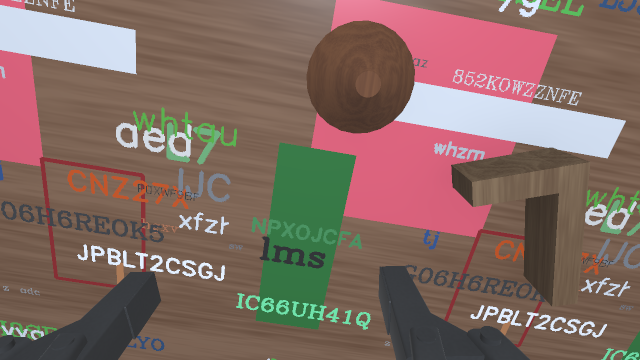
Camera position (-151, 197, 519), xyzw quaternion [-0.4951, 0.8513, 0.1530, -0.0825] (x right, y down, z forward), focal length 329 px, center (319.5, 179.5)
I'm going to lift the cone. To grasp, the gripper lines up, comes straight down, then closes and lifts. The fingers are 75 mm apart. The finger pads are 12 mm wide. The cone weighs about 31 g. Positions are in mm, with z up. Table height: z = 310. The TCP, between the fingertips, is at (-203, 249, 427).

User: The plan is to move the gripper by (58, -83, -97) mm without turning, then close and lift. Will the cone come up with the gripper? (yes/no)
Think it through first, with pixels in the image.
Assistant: Open fingertips: (299, 21) and (444, 15)
Their height above the table: 20 mm
Way in: clear.
Between the pads: nothing. They close 7 mm to the side of it.
Answer: no

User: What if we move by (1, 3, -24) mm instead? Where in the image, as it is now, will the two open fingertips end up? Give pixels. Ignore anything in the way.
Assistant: (180, 249) and (363, 245)

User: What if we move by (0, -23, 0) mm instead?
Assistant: (212, 257) and (443, 252)

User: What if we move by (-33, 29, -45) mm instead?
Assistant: (196, 299) and (342, 296)

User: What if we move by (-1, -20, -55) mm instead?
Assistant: (245, 198) and (400, 193)

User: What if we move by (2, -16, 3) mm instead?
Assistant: (189, 267) and (424, 262)

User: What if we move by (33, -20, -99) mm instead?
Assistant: (228, 122) and (357, 118)
